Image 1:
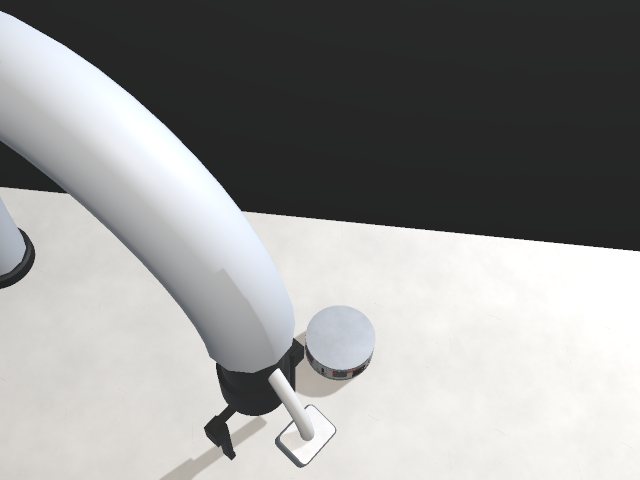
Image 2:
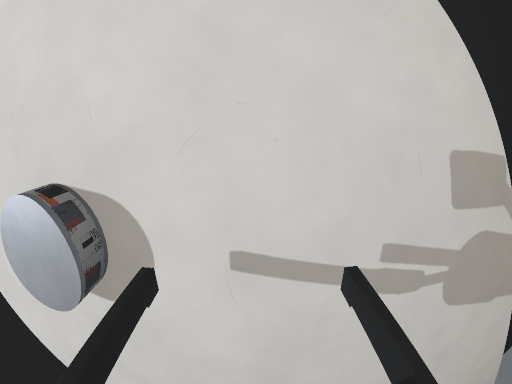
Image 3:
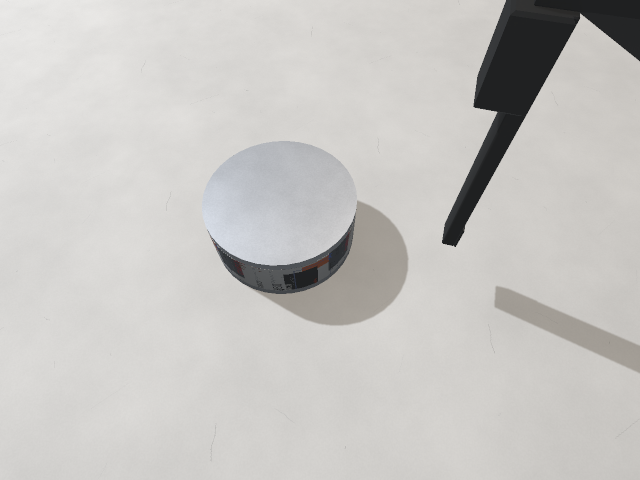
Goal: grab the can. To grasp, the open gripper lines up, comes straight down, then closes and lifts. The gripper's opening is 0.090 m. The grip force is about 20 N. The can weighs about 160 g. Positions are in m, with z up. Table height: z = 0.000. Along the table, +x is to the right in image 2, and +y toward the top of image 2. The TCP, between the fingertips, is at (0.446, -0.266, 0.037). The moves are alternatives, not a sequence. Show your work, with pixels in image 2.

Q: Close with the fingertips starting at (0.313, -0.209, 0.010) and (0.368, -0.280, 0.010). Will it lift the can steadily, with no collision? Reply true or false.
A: Open fingertips: (48, 161) and (128, 269)
Their height above the table: 0.010 m
Way in: clear.
The fingers overlap it by 0.025 m from their tips.
They only catch its edge, so the first finger pushes it aside.
Answer: false

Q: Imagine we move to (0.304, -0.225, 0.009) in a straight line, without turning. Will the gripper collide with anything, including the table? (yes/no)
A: Path of the gripper's tip: (248, 283) to (45, 185)
Height above the table: 0.037 m to 0.009 m
After 0.051 m, a finger hits the can at (71, 253).
Answer: yes

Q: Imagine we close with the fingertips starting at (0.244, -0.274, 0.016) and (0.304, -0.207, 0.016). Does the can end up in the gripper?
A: Open fingertips: (11, 245) and (35, 161)
Their height above the table: 0.016 m
Way in: clear.
The fingers overlap it by 0.019 m from their tips.
They meet a corner or a slope.
That's too steep for friction to hold.
Answer: No
